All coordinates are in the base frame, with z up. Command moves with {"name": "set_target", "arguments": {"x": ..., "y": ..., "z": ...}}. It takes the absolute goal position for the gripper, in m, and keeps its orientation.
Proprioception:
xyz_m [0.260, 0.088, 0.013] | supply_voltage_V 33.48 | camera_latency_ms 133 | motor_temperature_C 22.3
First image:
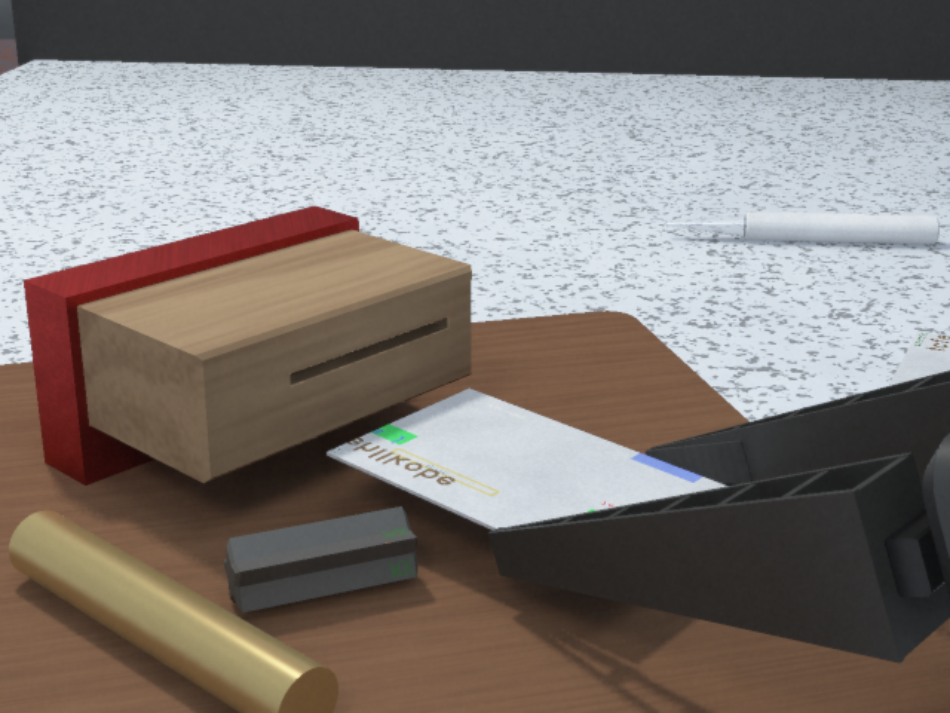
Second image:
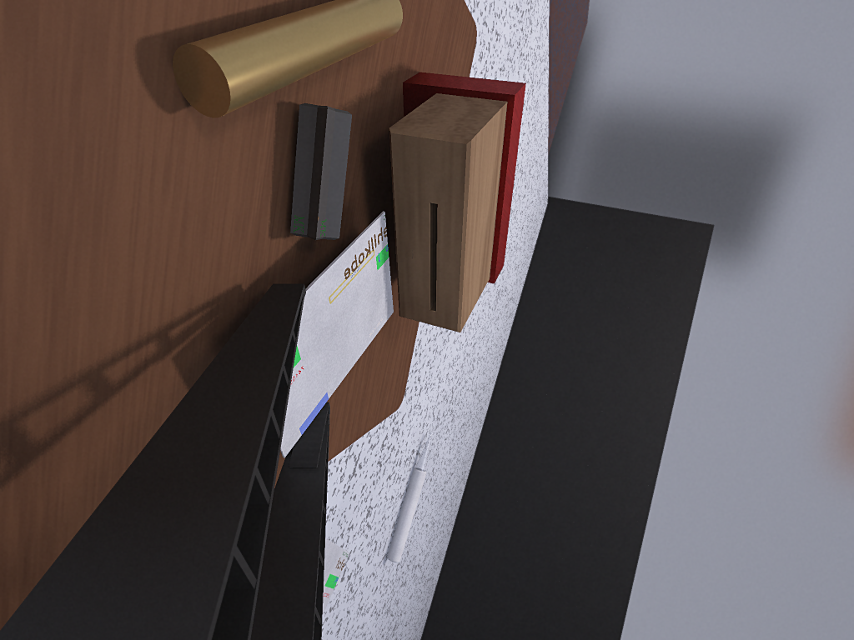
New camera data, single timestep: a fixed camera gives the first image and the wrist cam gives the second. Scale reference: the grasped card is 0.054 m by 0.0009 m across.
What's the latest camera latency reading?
133 ms
